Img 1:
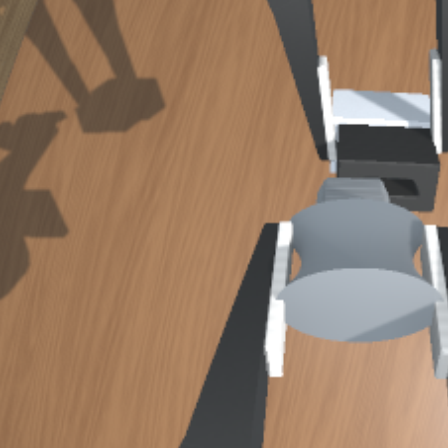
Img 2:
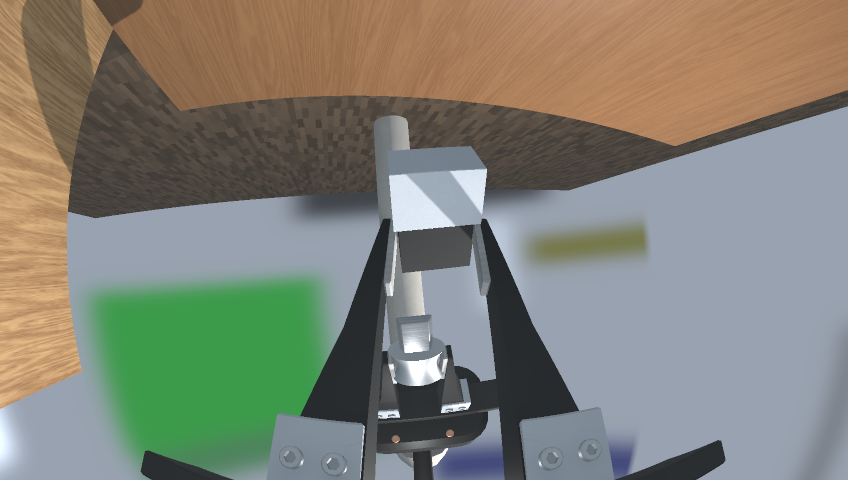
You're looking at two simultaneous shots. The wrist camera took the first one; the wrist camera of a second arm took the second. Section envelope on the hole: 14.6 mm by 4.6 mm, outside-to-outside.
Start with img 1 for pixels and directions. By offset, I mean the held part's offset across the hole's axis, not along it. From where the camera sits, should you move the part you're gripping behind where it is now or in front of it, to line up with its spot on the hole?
Behind
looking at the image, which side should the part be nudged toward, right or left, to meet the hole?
right
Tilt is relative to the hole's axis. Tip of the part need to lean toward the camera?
Yes
